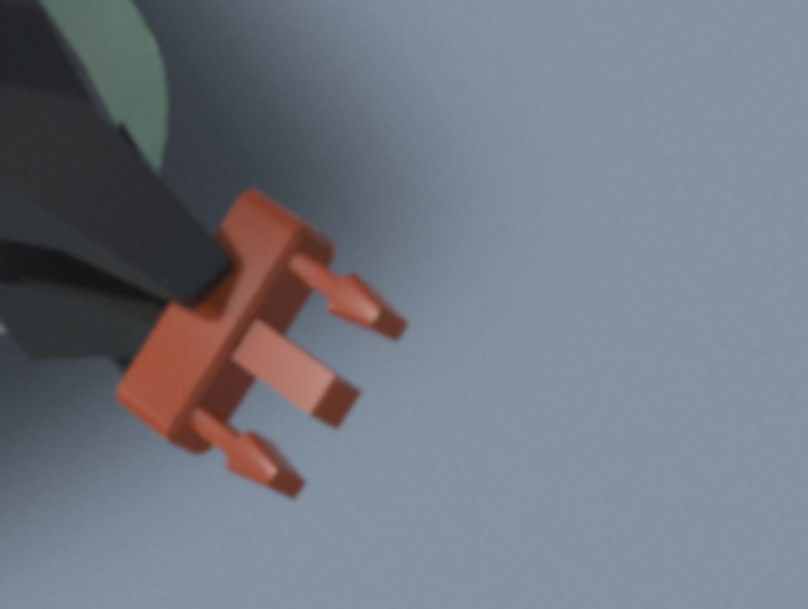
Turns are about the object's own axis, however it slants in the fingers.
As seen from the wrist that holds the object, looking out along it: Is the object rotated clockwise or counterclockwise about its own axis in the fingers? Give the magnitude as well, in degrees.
Clockwise, 18.5 degrees
